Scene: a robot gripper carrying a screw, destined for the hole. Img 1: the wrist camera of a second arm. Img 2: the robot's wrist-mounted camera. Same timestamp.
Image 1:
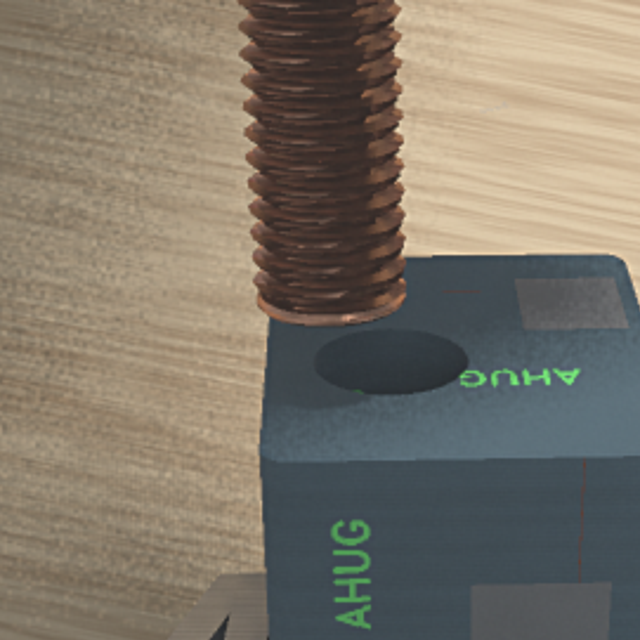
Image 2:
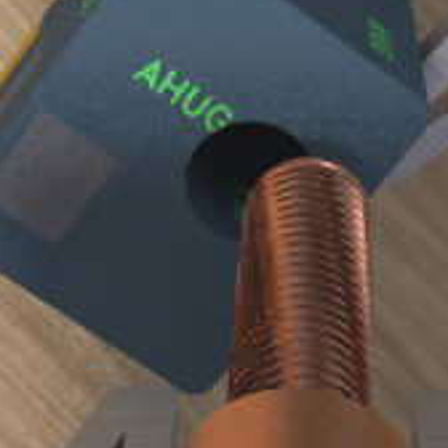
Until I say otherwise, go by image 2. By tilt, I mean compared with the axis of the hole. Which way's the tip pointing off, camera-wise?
Toward the camera.
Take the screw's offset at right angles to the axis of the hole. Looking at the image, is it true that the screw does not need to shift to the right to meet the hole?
Yes
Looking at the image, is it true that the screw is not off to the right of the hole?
No
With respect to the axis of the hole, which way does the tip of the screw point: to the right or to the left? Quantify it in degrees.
1.5° right
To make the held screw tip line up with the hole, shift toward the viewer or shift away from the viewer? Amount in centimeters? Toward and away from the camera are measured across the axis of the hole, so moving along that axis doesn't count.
0.0 cm
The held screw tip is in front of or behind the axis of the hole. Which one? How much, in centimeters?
0.0 cm
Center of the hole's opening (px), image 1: (390, 361)
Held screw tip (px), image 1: (331, 302)
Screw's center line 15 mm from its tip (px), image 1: (323, 109)
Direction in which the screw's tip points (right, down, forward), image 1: [0.01, 0.88, 0.48]
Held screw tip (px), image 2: (308, 212)
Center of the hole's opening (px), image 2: (250, 182)
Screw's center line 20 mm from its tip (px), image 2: (304, 314)
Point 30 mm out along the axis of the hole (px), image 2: (245, 315)
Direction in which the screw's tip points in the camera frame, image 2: [0.01, -0.51, 0.86]
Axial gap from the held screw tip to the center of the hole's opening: 0.6 cm
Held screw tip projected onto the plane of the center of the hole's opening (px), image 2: (307, 187)
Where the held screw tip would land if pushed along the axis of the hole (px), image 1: (333, 377)
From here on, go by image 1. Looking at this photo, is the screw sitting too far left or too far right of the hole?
It's sitting too far left.
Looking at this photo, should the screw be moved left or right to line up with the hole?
It should be moved right.
